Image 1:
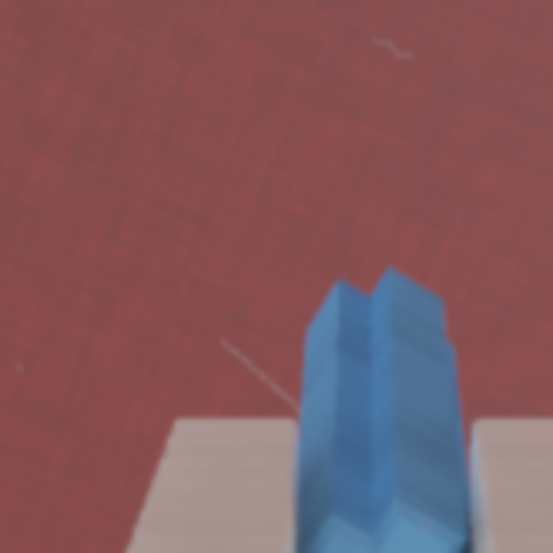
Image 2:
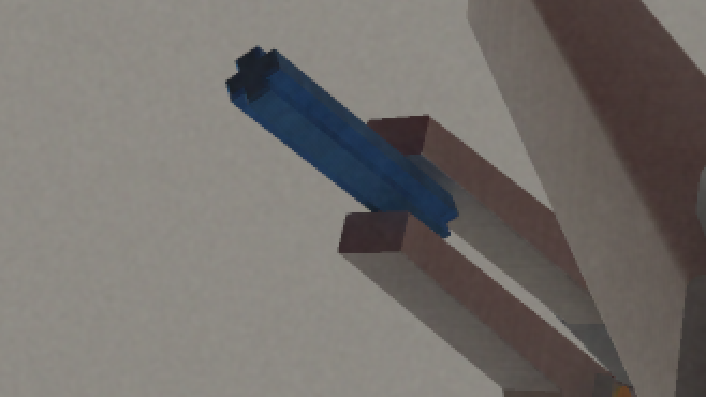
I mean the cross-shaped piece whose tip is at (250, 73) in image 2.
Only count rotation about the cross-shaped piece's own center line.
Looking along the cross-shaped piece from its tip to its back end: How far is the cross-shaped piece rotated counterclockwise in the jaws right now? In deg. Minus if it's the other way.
31
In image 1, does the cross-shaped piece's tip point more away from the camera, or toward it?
away
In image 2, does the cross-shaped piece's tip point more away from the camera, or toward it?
toward
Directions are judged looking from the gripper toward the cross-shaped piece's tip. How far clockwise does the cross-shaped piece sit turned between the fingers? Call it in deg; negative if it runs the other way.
31
